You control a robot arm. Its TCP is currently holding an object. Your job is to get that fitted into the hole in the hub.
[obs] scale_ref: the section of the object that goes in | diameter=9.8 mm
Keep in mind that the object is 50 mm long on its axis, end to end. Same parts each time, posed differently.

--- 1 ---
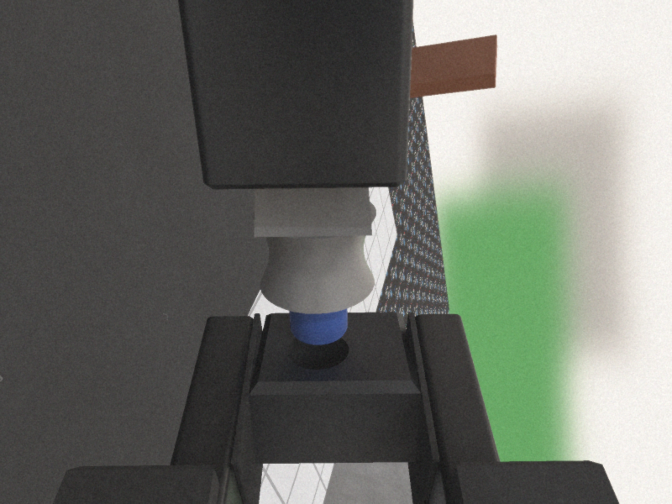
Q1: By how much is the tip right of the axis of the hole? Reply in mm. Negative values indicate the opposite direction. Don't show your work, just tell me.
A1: 0

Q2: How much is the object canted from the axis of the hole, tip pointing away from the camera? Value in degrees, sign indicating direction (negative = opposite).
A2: 2

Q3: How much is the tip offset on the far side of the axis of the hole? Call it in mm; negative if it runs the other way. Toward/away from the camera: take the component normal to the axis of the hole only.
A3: 3

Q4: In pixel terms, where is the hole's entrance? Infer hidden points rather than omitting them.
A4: [318, 349]

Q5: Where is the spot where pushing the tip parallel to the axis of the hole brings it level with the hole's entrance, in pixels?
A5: [319, 340]

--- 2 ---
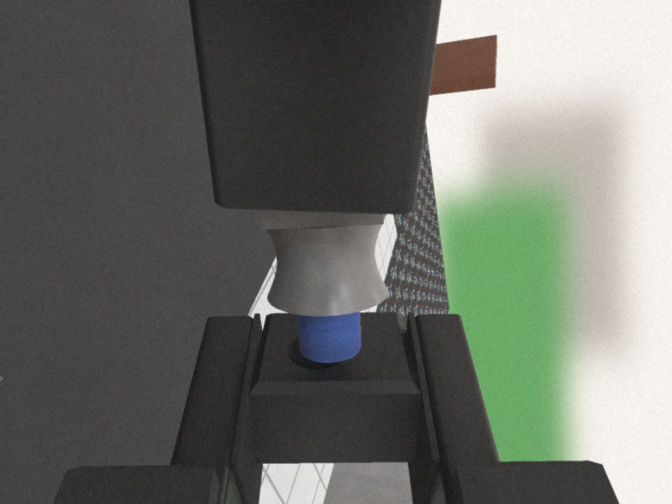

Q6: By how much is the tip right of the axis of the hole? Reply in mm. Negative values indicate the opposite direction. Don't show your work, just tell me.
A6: 2

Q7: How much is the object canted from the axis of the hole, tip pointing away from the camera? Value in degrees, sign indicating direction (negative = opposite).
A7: -11

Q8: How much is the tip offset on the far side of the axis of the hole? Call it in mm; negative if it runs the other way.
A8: -4

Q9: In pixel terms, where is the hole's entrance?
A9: [318, 349]

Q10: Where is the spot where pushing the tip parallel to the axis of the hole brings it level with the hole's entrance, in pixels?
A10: [330, 364]

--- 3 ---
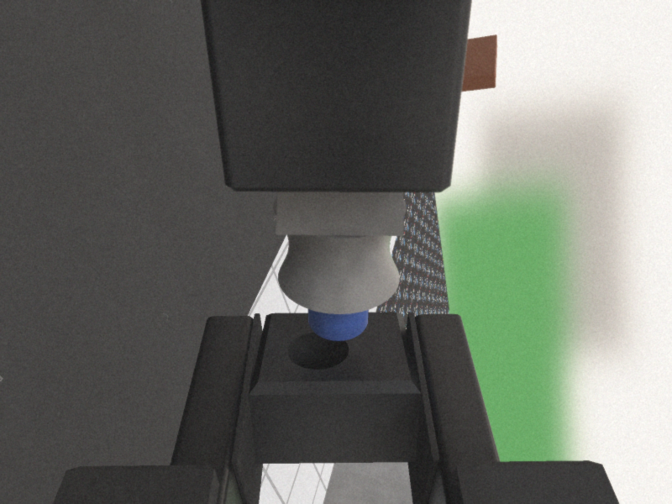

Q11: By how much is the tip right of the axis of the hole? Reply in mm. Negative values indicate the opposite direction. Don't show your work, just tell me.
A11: 3

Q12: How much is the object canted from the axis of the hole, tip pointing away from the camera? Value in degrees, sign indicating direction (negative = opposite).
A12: 8

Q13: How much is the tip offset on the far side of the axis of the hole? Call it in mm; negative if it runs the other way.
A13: 0

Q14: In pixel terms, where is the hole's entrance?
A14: [318, 349]

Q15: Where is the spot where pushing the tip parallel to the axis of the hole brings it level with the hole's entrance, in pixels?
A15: [338, 349]

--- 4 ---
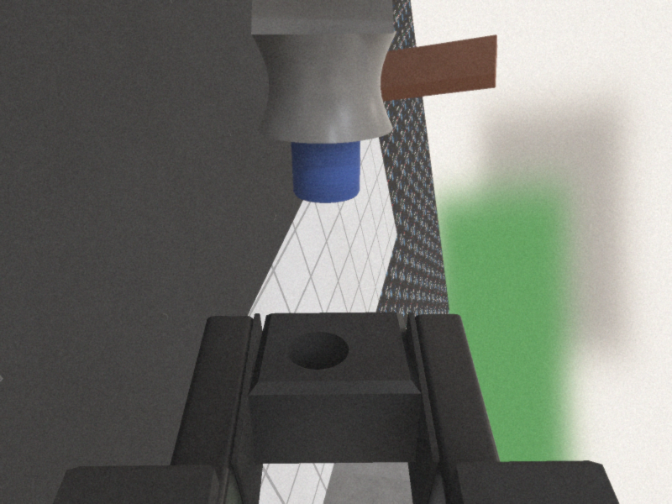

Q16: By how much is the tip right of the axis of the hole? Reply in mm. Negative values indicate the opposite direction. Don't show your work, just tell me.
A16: 2

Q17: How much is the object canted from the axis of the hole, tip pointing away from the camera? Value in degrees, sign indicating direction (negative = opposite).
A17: 0

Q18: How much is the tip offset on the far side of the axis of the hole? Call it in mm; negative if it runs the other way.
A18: 1

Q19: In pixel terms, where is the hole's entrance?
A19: [318, 349]

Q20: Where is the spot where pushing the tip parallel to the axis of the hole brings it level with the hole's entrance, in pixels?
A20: [328, 346]

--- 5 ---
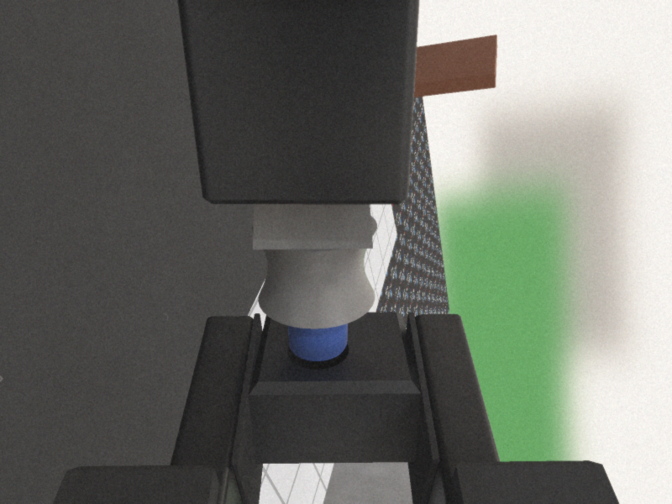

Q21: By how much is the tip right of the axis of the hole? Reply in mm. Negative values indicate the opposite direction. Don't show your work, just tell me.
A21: 0

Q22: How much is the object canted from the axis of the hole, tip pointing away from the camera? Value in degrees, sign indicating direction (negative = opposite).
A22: 0

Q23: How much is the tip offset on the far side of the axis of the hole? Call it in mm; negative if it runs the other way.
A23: 0

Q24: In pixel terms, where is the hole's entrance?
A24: [318, 349]

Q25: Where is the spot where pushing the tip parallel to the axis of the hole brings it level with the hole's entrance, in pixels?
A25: [318, 349]

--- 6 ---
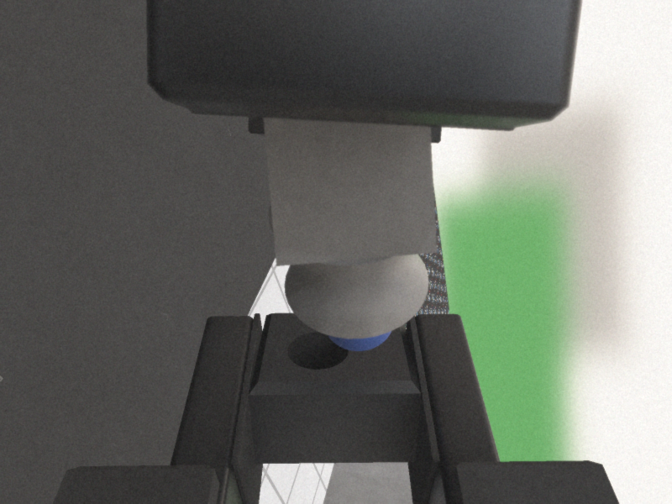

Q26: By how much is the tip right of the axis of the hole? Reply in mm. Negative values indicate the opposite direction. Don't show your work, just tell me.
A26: 6

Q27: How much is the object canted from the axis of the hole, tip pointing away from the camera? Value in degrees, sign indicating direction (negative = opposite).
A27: 19

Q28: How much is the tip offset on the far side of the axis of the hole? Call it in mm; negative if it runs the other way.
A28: -9

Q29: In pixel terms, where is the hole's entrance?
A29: [318, 349]

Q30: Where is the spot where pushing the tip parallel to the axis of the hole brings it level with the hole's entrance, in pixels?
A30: [357, 385]

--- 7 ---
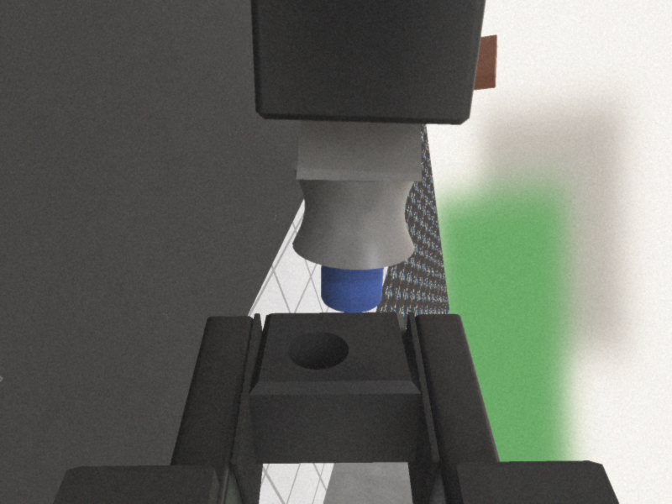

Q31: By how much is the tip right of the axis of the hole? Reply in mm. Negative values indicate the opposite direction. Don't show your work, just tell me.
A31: 6

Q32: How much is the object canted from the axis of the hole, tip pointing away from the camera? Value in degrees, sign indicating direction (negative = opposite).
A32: -3

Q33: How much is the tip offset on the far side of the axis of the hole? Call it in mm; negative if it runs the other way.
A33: 0

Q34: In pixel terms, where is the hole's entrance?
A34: [318, 349]

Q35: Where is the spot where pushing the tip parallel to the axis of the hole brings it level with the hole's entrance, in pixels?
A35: [350, 349]

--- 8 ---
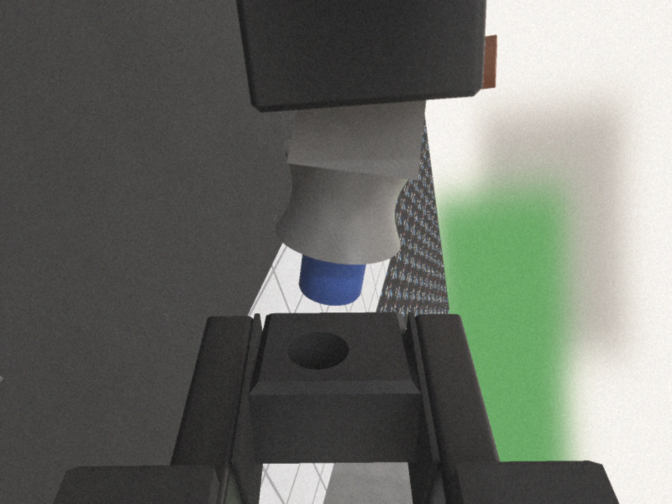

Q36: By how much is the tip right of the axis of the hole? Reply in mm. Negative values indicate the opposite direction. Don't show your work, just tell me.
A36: 2

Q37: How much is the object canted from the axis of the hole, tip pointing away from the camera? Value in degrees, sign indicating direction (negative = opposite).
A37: 0

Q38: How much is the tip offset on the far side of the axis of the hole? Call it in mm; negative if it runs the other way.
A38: -2

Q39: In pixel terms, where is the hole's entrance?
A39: [318, 349]

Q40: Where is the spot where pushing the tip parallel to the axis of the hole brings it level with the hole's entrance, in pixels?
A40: [330, 355]
